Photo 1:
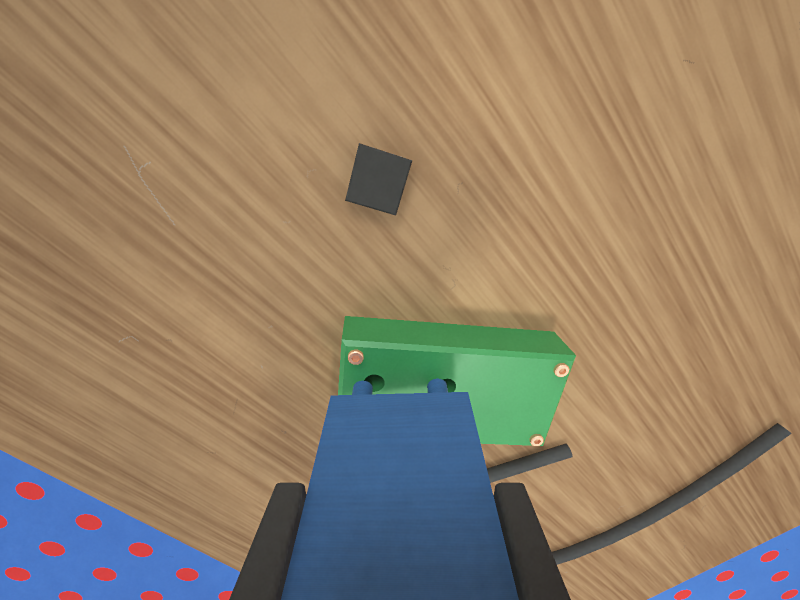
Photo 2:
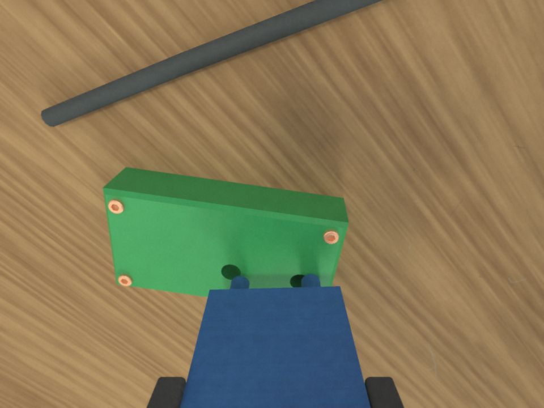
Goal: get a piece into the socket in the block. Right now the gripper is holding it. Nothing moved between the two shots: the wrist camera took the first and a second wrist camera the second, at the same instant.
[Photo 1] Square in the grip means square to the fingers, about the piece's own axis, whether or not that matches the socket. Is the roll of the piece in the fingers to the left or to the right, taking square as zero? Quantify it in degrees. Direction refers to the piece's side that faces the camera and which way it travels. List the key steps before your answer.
Across its tip, its midline runs from (353, 387) to (446, 385)
Square in the fingers, that would run from (353, 386) to (446, 386)
So it's rolled about 2° to the left
Final answer: 2 degrees left
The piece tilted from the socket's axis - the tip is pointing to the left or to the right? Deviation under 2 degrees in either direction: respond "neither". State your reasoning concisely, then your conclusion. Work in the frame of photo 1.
Tip at (399, 386)
50 mm back along its center line: (399, 517)
If it were straight, that would be at (414, 511)
The difference has a component of 15.3 px to the left
At about 3.99 px/mm, that's 15.3 / 3.99 = 3.8 mm
Its tail end leans asin(3.8 / 50) = 4° that way, so its tip points to the right
Final answer: right
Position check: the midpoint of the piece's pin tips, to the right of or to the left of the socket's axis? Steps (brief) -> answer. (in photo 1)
Tip at (399, 386), socket at (410, 385)
Gap along the axis ≈ 1.4 mm
Pushed straight in, it lands at (399, 384)
Its miss has a component of 10.5 px to the left
Scale that way ≈ 2.65 px/mm
Offset = 10.5 / 2.65 = 4.0 mm
Final answer: left
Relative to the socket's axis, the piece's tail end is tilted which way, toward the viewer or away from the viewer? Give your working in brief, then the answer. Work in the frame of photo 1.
If it were straight, the piece would be seen about 38° from end-on
It's seen about 40° from end-on
Its tail end leans 40 - 38 = 2° away from the viewer, so its tip points toward the viewer
Final answer: away
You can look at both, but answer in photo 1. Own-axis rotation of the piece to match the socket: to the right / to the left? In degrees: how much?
9 degrees right
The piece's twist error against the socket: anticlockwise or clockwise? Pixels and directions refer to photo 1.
The twist error is anticlockwise.
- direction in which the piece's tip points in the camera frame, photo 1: [0.00, -0.45, 0.89]
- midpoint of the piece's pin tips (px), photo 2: (275, 281)
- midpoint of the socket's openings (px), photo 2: (265, 277)
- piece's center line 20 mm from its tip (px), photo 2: (275, 319)
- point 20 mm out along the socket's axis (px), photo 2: (259, 316)
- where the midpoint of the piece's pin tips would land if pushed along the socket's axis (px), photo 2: (275, 279)
